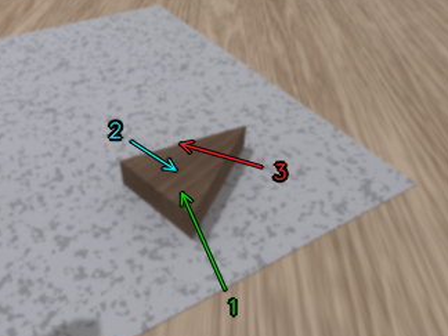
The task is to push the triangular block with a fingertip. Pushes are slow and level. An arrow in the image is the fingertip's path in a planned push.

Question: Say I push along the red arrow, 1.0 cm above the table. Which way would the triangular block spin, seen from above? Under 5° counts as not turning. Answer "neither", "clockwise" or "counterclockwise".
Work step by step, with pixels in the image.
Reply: The push goes from (261, 167) to (181, 144).
In the image, it goes mostly left.
The center of mass is at (187, 175).
The push's line passes above the center of mass.
Pushing left, above the center of mass, turns it counterclockwise.
Answer: counterclockwise
